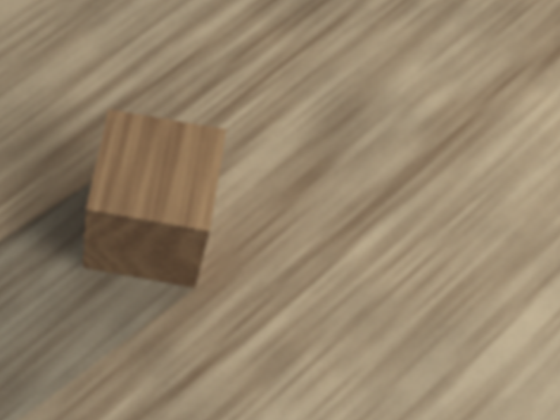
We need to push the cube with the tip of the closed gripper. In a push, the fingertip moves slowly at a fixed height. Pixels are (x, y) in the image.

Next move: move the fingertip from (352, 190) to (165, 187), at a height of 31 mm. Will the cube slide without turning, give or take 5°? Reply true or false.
true
